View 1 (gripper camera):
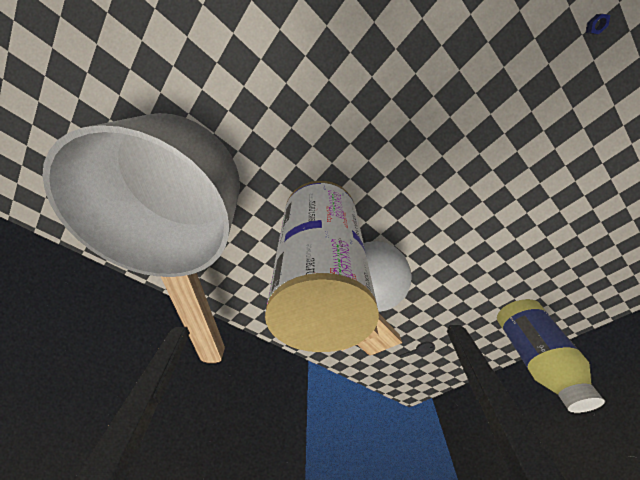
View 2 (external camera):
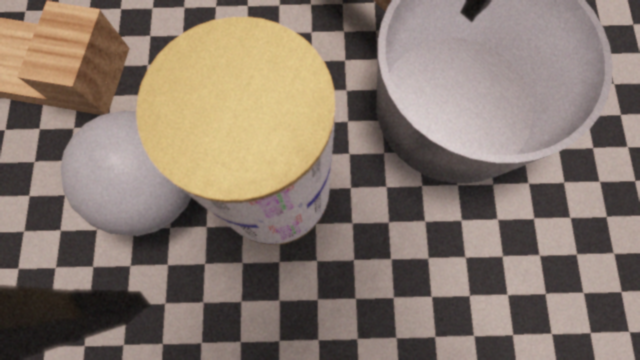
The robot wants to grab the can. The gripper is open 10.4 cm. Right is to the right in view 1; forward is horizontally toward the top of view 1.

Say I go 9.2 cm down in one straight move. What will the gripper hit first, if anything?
Nothing
